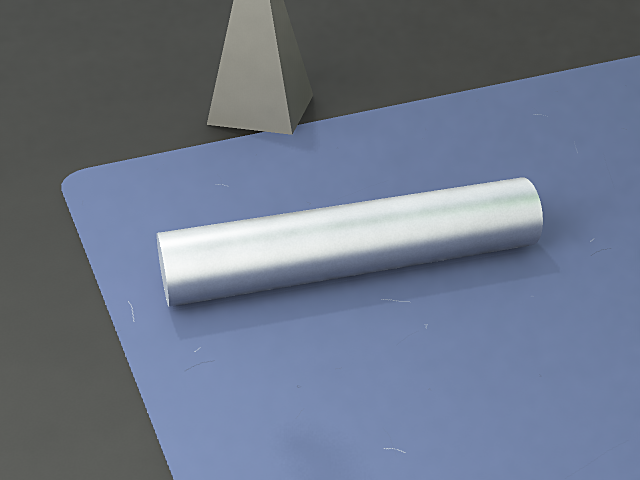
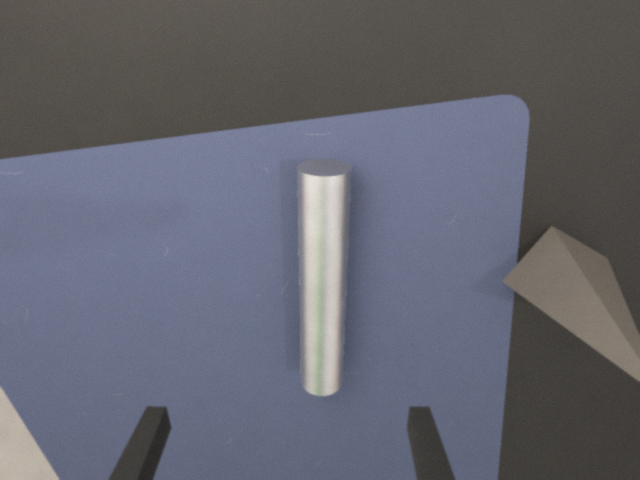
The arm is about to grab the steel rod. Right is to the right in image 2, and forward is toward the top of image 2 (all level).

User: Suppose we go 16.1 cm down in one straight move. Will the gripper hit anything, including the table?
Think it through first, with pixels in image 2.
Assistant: Path of the gripper's tip: (288, 417) to (306, 196)
Height above the table: 18.4 cm to 2.3 cm
Nothing is in the way.
Answer: No.
